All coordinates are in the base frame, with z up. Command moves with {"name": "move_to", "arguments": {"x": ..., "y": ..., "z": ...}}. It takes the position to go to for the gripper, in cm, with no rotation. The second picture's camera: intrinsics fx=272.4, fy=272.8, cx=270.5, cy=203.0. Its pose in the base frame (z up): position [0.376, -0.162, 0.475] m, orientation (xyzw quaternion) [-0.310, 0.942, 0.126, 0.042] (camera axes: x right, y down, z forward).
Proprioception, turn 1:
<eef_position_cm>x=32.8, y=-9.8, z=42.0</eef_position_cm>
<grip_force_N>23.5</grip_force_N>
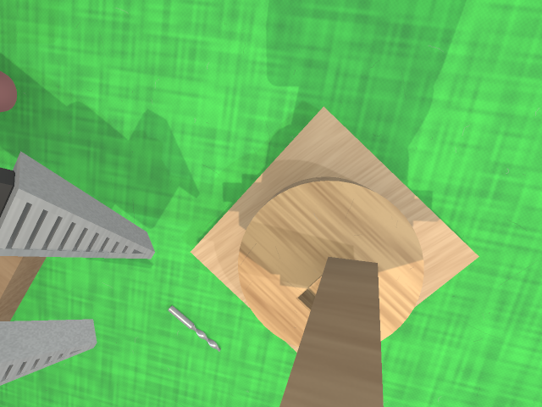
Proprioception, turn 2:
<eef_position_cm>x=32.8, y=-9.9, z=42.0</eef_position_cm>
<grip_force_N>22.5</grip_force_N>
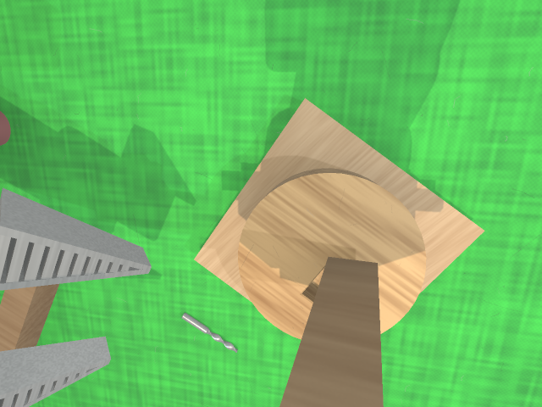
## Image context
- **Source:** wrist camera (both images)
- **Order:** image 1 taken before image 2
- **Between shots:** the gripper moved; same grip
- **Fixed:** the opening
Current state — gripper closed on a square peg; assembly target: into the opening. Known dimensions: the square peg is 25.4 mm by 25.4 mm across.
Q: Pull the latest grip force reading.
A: 22.5 N

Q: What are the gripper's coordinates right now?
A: x=32.8, y=-9.9, z=42.0
